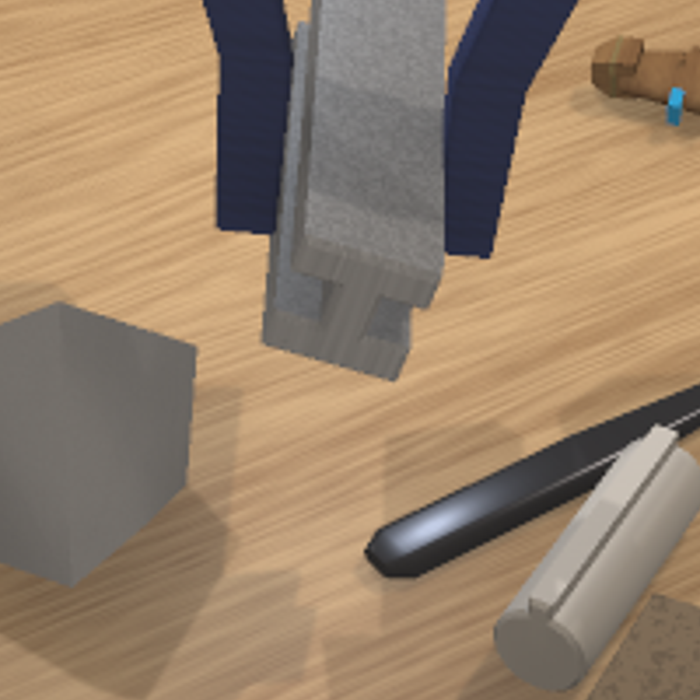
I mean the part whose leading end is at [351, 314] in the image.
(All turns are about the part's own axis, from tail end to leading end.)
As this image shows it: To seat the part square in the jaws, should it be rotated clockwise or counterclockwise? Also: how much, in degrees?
Counterclockwise, 12 deg
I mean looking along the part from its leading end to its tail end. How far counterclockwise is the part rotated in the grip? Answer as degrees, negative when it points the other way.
-12
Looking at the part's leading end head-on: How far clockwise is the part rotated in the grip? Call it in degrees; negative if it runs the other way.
+12
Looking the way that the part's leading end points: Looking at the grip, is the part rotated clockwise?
No
